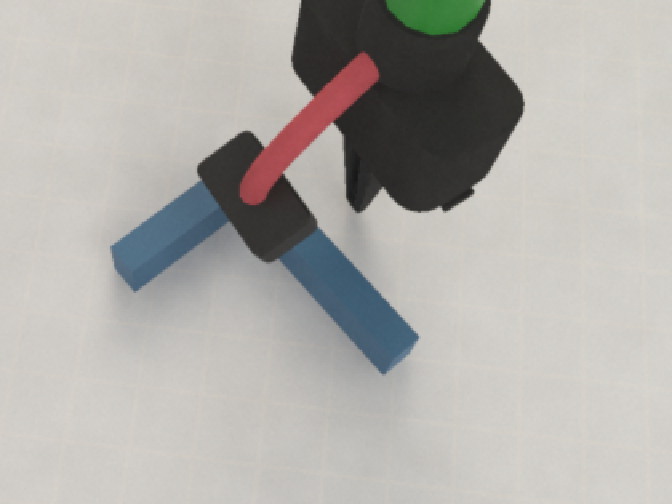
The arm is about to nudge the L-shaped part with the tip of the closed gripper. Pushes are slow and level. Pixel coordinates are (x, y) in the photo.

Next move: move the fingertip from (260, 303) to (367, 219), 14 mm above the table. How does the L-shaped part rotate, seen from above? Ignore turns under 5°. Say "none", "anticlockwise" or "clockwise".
anticlockwise
